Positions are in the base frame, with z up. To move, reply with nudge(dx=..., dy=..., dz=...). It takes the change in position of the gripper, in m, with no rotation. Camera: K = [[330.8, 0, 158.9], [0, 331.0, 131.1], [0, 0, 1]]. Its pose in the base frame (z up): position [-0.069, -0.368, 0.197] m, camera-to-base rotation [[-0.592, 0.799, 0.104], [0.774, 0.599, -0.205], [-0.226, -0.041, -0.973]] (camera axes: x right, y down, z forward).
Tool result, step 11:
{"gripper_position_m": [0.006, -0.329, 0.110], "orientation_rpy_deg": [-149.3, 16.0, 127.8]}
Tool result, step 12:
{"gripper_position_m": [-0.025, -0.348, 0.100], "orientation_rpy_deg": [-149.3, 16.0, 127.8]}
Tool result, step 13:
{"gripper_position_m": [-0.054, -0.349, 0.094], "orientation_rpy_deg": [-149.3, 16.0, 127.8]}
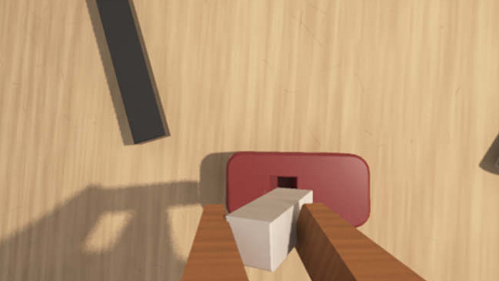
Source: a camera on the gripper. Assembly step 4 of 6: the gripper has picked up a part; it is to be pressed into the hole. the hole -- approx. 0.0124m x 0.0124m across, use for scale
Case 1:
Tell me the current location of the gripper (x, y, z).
[-0.054, -0.349, 0.094]

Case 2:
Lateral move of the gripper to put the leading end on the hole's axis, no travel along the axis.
nudge(dx=-0.001, dy=0.001, dz=0.000)

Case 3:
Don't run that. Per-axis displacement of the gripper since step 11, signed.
[-0.060, -0.020, -0.016]

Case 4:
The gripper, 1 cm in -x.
nudge(dx=-0.010, dy=0.000, dz=0.000)
